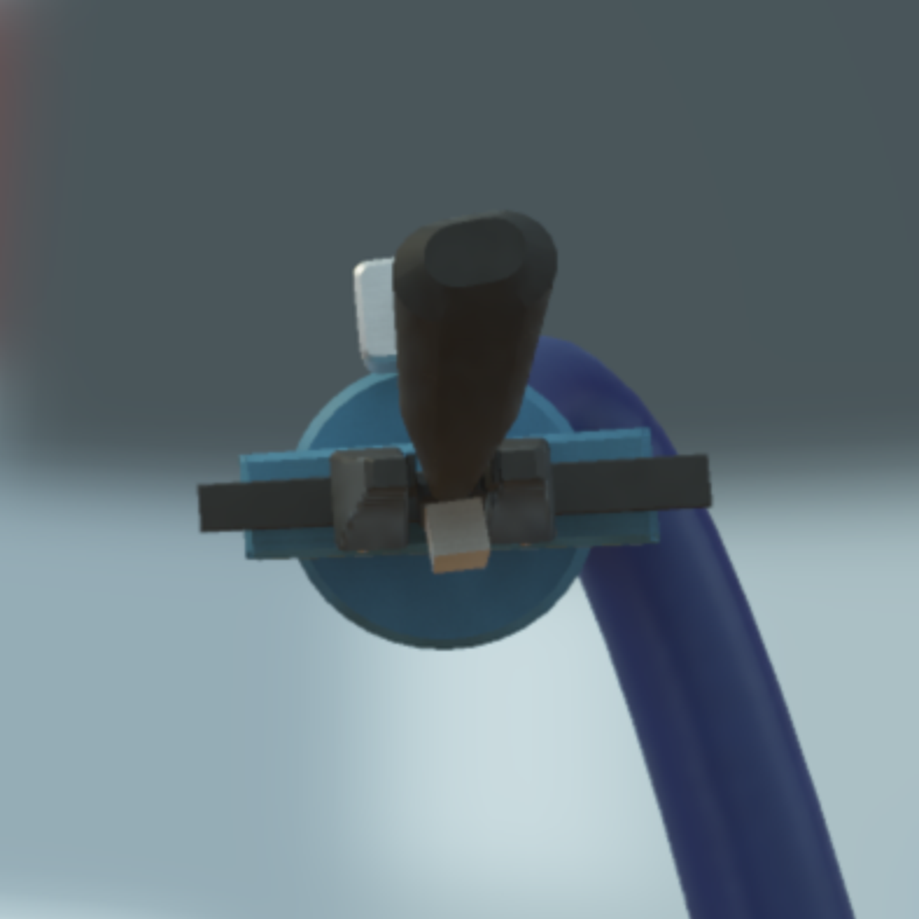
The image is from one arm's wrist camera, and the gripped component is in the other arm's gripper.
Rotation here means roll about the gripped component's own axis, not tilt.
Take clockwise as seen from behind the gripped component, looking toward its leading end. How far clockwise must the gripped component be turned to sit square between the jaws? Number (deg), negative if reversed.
-5
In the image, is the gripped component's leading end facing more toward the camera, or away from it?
toward
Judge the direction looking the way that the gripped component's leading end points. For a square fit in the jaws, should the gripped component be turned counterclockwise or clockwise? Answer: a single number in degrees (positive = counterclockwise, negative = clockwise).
5
